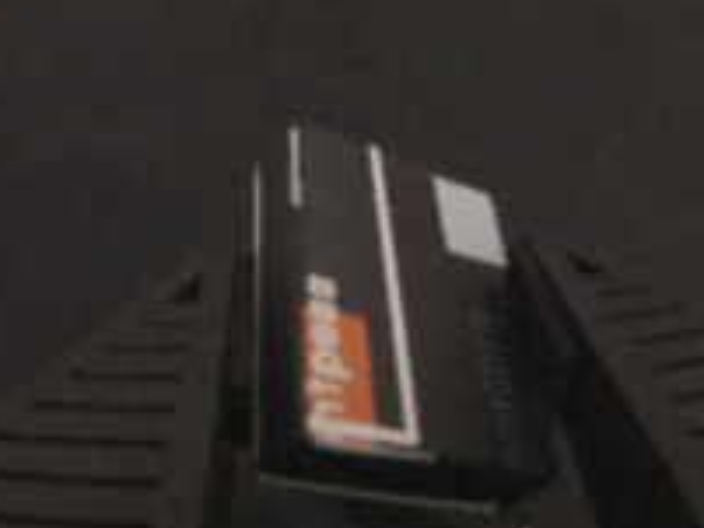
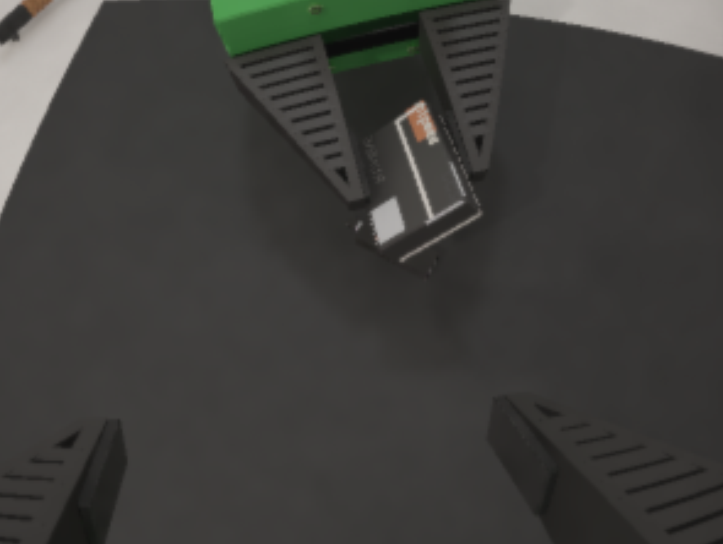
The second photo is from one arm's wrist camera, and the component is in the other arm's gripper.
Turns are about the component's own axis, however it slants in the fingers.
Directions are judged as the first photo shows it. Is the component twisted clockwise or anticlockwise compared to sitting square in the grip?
Clockwise

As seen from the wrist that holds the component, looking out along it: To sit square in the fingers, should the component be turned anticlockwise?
Yes

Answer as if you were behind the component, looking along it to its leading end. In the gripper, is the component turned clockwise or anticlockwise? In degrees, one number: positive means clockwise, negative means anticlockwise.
30

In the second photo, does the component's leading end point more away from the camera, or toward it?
Toward
